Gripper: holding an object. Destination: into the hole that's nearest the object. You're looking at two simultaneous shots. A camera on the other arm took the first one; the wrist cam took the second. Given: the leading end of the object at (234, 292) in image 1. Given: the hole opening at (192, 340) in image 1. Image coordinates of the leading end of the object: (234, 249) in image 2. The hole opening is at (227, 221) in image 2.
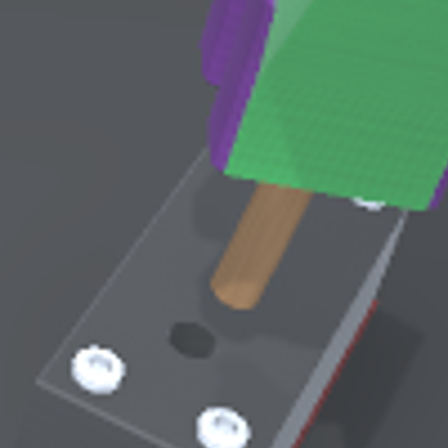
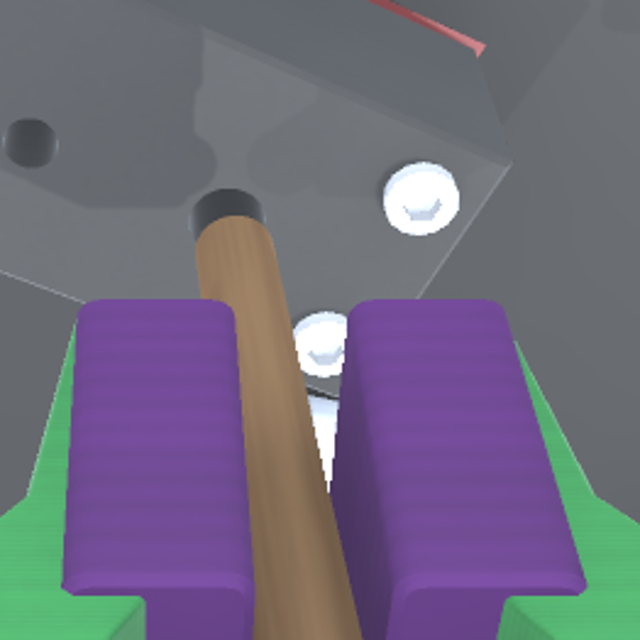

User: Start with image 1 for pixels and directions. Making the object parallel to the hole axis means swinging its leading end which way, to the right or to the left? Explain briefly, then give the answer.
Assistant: Leading end at (234, 292)
10 mm back along its center line: (264, 231)
If it were straight, that would be at (257, 227)
The difference has a component of 8.0 px to the right
At about 8.69 px/mm, that's 8.0 / 8.69 = 0.9 mm
Its tail end leans asin(0.9 / 10) = 5° that way, so its leading end points to the left
Answer: Right

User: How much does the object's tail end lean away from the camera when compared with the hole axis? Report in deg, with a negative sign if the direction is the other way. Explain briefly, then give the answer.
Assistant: If it were straight, the object would be seen about 52° from end-on
It's seen about 51° from end-on
Its tail end leans 52 - 51 = 1° nearer to the camera, so its leading end points further from the camera
Answer: -1
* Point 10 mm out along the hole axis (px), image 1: (214, 277)
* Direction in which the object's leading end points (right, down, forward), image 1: [-0.32, 0.79, 0.53]
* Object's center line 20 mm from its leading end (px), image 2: (260, 395)
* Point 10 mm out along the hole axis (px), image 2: (232, 292)
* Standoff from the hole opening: 8.4 mm
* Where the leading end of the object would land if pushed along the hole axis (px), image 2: (229, 191)
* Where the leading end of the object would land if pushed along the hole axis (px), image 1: (215, 344)

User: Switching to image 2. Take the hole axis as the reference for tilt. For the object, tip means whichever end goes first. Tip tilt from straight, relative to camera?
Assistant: 5° away from the camera.

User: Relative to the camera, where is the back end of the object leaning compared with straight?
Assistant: Toward the camera

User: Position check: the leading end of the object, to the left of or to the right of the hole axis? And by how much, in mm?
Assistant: 0.4 mm right

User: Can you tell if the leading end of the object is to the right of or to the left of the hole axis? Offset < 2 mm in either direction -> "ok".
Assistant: ok
